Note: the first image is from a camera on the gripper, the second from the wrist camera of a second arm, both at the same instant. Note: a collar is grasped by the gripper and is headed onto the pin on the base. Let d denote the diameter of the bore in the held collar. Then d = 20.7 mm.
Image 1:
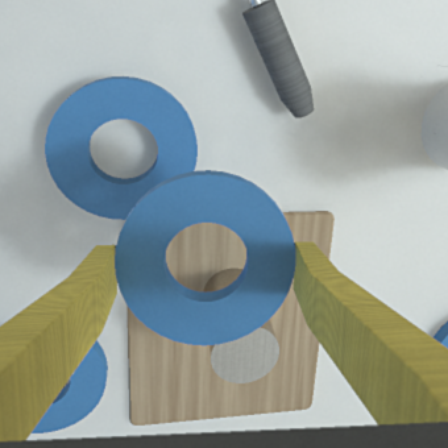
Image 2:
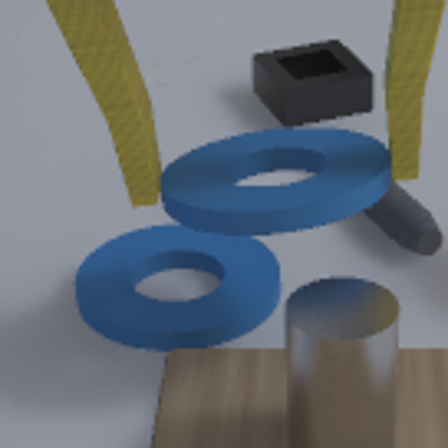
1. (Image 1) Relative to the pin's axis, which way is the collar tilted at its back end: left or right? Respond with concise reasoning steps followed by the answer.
Leading end at [206, 254]
10 mm back along its center line: [206, 272]
If it were straight, that would be at [210, 277]
The difference has a component of 2.7 px left
At about 4.3 px/mm, that's 2.7 / 4.3 = 0.6 mm
Its back end leans asin(0.6 / 10) = 3° that way, so its leading end points right
Answer: Left

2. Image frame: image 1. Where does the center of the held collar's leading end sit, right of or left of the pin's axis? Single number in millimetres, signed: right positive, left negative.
-5.0

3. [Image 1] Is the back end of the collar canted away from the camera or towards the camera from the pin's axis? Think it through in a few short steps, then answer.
Leading end at [206, 254]
10 mm back along its center line: [206, 272]
If it were straight, that would be at [210, 277]
The difference has a component of 5.3 px towards the camera
At about 3.67 px/mm, that's 5.3 / 3.67 = 1.4 mm
Its back end leans asin(1.4 / 10) = 8° that way, so its leading end points away from the camera
Answer: Towards

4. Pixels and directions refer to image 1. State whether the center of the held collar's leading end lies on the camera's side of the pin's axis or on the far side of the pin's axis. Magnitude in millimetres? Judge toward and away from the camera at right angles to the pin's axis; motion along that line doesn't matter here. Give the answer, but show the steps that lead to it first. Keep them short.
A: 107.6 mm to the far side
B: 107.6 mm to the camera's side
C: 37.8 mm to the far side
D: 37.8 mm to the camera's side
Image 1: leading end at [206, 254], pin at [245, 355]
Image 2: leading end at [276, 190], pin at [341, 307]
Let g be the gap along the axis, d the offset away from image 1's camera, and s the offset to the right in image 1
s ≈ -5.0 mm
In image 1 it looks -24.8 mm out along the axis: 0.69 g + 0.72 d + 0.02 s = -24.8
In image 2 it looks 22.5 mm out along the axis: 0.84 g - 0.53 d + 0.11 s = 22.5
Solving: g = 3.6 mm, d = -37.8 mm
Answer: D
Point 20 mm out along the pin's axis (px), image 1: [259, 415]
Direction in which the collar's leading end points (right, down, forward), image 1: [-0.07, -0.16, 0.99]
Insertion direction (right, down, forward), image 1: [-0.15, -0.28, 0.95]
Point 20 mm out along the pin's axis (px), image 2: [342, 206]
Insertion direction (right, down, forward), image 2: [0.04, 0.80, 0.59]
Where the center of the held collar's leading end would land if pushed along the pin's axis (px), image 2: [277, 206]
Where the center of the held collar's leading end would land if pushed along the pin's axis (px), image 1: [205, 247]

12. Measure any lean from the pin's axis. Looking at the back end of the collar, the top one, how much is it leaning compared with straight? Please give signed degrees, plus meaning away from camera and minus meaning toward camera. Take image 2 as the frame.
+8°

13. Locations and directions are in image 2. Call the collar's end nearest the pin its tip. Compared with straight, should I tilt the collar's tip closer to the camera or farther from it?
Farther from the camera.
